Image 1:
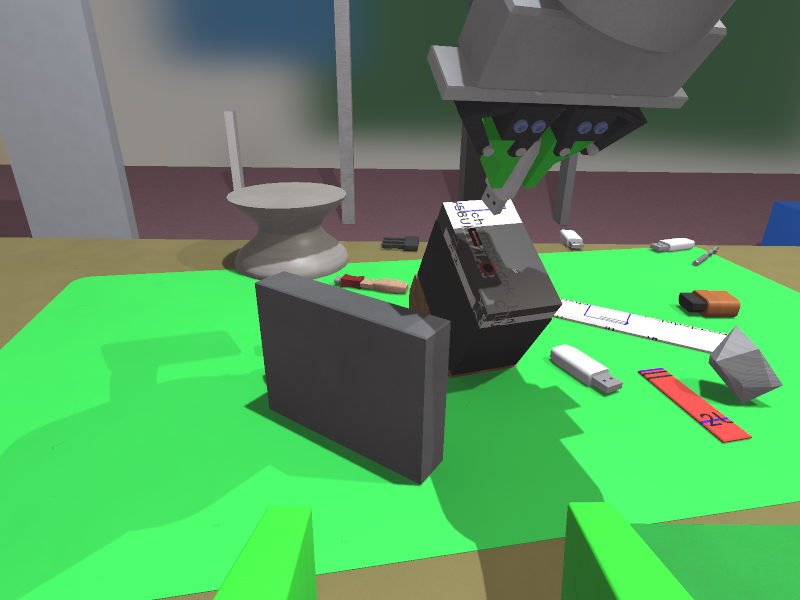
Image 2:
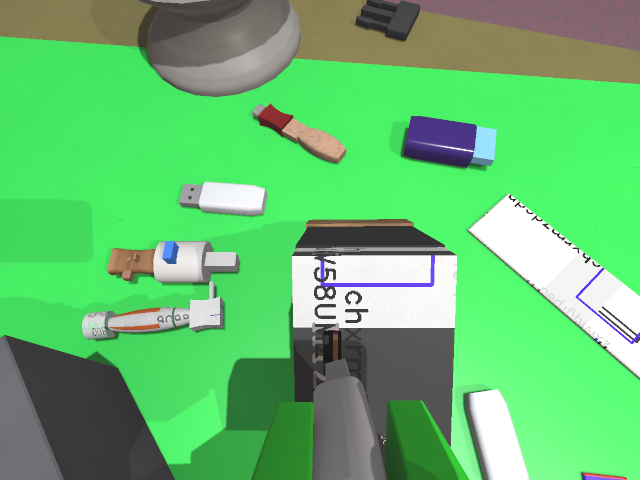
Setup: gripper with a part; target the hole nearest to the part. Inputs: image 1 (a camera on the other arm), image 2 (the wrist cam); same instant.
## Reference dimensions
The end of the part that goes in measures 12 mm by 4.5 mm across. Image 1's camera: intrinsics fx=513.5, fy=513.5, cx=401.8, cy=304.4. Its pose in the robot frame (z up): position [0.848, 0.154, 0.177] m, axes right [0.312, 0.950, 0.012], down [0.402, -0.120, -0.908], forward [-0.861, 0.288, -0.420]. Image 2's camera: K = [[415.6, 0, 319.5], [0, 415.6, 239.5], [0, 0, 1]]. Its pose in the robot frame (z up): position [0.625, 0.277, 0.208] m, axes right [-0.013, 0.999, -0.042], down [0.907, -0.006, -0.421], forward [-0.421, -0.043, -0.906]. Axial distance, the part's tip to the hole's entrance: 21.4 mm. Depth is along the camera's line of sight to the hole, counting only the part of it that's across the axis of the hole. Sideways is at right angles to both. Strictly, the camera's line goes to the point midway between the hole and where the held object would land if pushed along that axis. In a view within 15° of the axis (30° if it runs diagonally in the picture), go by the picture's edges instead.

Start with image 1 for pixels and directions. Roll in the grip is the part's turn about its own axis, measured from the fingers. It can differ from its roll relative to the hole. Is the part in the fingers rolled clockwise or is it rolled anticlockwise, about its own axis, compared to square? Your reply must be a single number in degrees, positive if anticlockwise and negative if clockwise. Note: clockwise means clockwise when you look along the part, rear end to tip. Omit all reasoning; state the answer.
15
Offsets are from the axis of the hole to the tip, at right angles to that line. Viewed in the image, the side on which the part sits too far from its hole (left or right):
Right
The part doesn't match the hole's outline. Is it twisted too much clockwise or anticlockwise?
anticlockwise
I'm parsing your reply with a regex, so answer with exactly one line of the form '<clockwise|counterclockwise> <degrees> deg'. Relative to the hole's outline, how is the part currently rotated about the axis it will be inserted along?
counterclockwise 15 deg
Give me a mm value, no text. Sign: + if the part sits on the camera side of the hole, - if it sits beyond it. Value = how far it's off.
-2.8
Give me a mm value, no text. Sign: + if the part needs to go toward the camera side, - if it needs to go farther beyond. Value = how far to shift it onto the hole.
2.8
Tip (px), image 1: (490, 206)
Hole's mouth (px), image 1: (474, 236)
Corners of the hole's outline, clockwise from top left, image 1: (466, 228), (475, 227), (482, 245), (474, 246)
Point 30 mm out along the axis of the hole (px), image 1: (492, 197)
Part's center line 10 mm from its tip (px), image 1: (497, 192)
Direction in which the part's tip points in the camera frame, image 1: [-0.22, 0.55, 0.80]
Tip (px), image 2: (342, 386)
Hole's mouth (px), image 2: (332, 352)
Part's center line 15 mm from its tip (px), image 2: (346, 426)
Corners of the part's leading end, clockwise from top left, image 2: (324, 363), (345, 357), (359, 408), (339, 413)
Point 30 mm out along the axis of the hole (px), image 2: (330, 415)
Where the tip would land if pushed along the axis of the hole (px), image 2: (341, 347)
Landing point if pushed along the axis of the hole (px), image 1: (477, 234)
